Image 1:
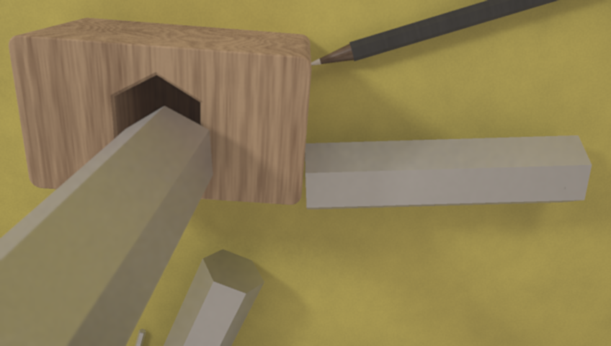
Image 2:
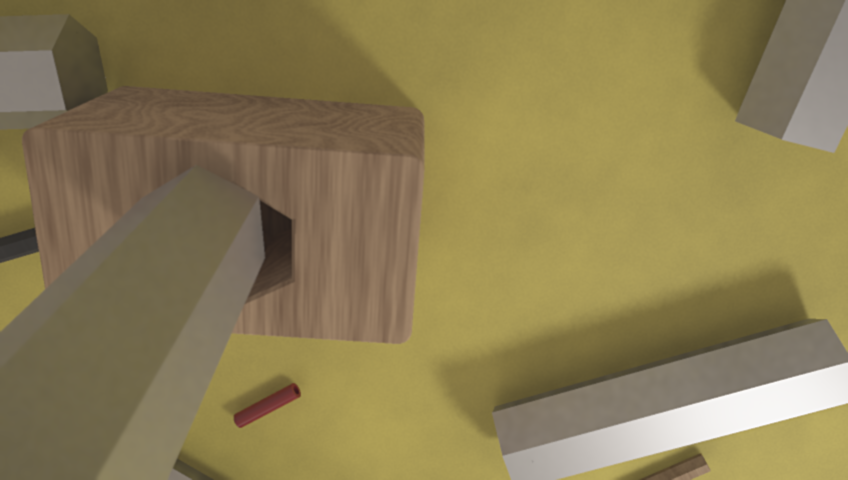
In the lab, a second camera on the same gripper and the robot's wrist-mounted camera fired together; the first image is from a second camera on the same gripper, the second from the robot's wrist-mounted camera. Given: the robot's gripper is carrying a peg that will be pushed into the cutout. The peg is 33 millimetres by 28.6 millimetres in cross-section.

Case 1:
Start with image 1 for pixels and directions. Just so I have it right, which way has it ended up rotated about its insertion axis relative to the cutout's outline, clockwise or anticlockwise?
Anticlockwise
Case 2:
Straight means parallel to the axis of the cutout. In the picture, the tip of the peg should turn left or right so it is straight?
left
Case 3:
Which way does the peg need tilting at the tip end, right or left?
Left
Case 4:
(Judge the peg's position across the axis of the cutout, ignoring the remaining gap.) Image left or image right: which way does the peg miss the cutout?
Image right
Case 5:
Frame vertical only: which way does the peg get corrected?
Toward the top
